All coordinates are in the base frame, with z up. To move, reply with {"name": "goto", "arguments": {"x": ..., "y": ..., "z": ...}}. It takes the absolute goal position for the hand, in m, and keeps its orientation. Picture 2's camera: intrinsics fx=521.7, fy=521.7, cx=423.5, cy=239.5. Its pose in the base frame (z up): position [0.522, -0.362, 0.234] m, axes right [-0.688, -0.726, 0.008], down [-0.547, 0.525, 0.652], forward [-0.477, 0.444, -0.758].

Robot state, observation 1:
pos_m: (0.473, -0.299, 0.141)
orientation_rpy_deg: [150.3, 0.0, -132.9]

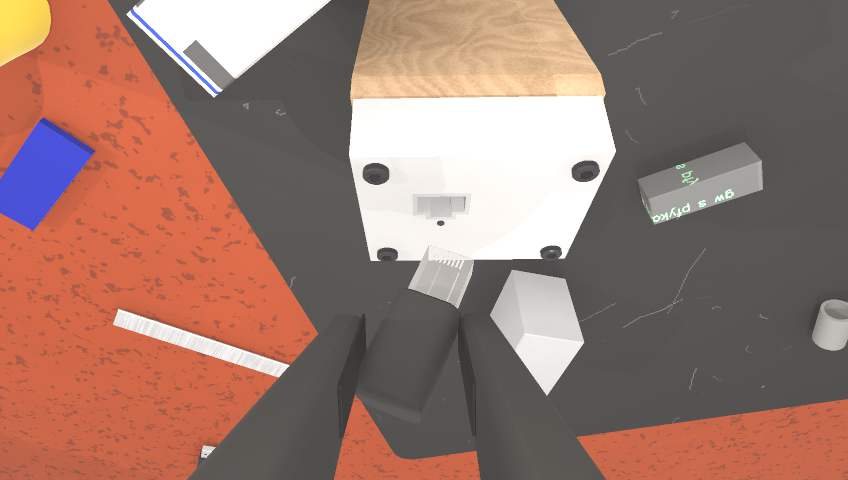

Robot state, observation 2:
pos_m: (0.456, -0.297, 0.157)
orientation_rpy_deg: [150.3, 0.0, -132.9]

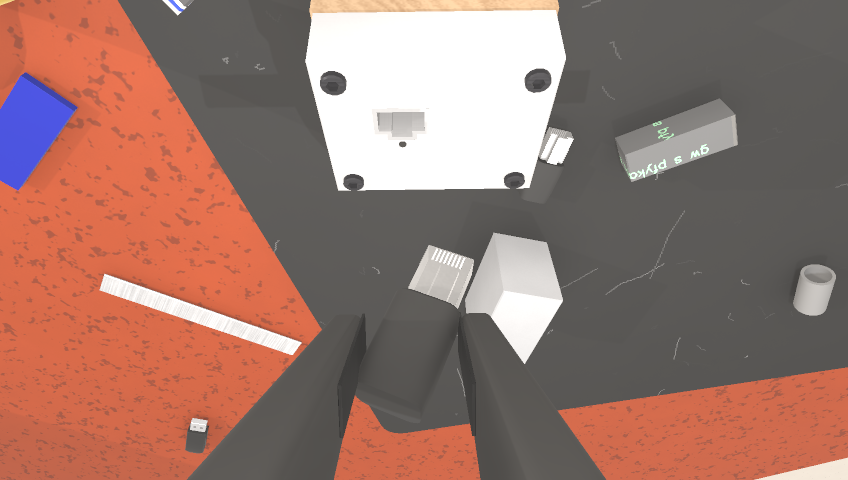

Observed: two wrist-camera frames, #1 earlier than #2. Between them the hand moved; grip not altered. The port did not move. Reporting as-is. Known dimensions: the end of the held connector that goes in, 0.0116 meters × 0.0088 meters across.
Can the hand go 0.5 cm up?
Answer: {"name": "goto", "arguments": {"x": 0.456, "y": -0.297, "z": 0.162}}
